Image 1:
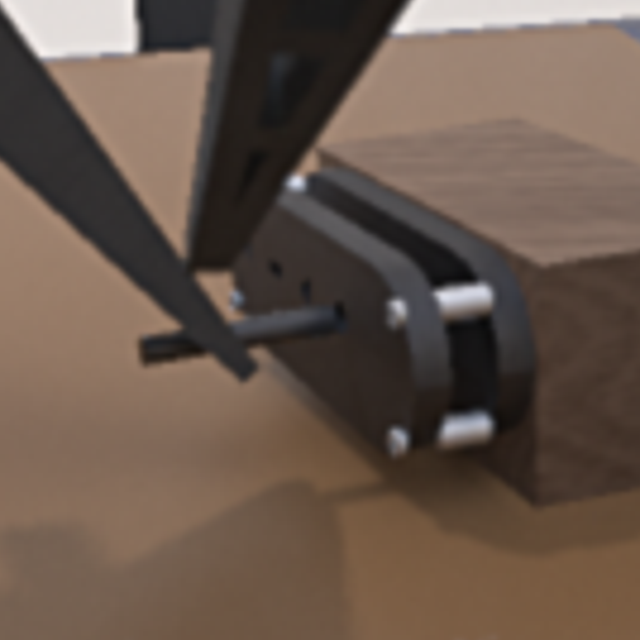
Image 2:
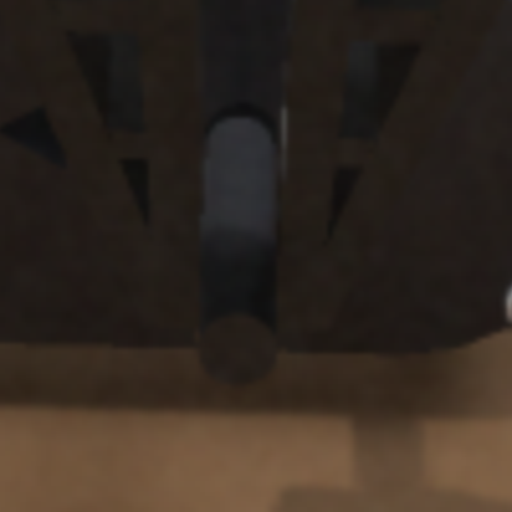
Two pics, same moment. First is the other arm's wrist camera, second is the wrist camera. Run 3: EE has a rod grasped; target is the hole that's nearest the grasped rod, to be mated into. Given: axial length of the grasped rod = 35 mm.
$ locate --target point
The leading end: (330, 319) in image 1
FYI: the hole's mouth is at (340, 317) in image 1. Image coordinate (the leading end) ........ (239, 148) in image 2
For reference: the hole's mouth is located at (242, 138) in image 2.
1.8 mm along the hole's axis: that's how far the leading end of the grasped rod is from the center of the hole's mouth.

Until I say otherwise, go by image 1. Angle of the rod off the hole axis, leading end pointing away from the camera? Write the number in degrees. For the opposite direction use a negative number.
0
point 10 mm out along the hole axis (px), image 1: (287, 326)
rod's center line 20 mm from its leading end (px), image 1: (223, 337)
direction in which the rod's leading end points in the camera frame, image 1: [0.96, -0.17, 0.23]
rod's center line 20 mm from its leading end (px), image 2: (238, 254)
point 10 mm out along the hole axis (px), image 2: (241, 187)
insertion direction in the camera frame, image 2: [-0.02, -0.53, 0.85]
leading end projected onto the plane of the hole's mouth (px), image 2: (240, 139)
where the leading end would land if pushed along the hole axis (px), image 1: (340, 318)
